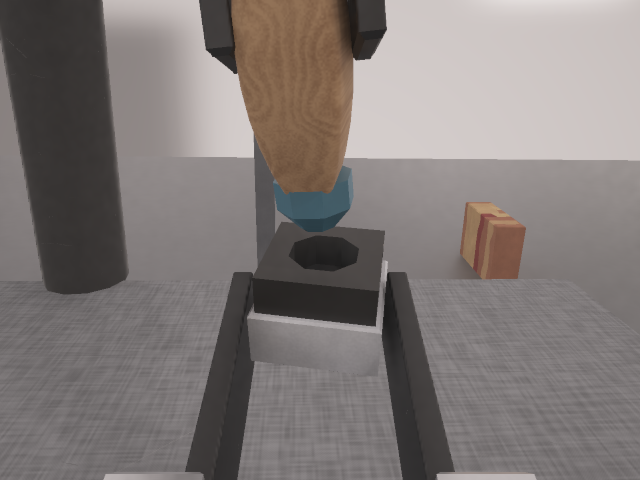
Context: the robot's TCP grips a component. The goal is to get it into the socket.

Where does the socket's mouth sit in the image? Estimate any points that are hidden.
(324, 252)

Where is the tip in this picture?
(318, 224)

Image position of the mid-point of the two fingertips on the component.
(299, 58)

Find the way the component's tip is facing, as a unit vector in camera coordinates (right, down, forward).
[0.10, 0.88, 0.46]

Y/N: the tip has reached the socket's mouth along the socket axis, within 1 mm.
No

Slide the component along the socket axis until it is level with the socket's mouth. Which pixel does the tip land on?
(317, 261)

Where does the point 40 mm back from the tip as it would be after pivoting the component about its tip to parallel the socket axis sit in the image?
(320, 34)

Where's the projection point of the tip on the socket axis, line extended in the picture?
(325, 216)

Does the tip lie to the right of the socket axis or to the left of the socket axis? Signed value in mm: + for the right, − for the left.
-2

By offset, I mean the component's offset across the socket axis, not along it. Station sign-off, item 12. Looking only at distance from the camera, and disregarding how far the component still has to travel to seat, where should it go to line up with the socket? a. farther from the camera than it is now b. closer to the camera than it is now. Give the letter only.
a

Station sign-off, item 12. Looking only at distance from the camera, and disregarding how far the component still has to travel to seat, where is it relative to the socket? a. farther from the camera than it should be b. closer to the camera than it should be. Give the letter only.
b

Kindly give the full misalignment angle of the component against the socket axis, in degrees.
6.6°
